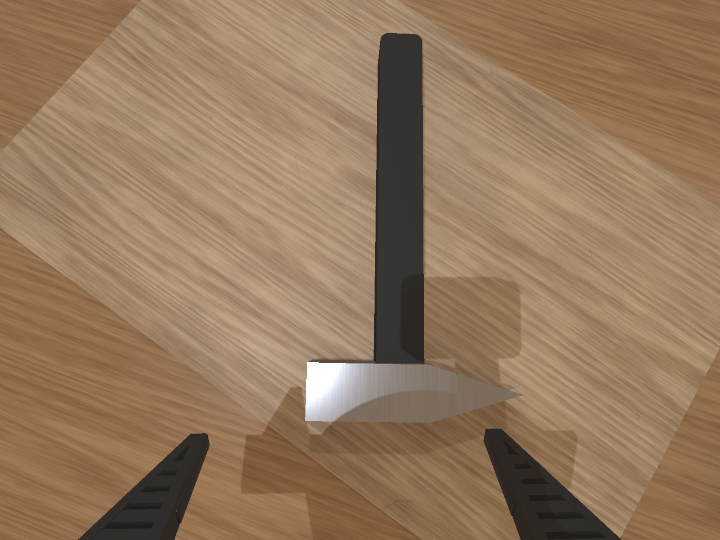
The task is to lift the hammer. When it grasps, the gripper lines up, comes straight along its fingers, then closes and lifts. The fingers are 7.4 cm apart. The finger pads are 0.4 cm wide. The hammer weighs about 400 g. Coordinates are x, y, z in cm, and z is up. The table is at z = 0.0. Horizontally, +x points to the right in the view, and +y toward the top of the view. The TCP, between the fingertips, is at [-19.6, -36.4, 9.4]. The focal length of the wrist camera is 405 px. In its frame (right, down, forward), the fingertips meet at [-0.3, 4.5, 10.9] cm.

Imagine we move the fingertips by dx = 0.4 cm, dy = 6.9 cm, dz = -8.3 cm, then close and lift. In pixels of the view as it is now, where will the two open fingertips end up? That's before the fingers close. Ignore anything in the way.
[282, 251] and [430, 251]

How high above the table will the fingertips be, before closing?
1.1 cm

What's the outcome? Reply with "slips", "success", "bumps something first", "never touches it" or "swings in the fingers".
swings in the fingers
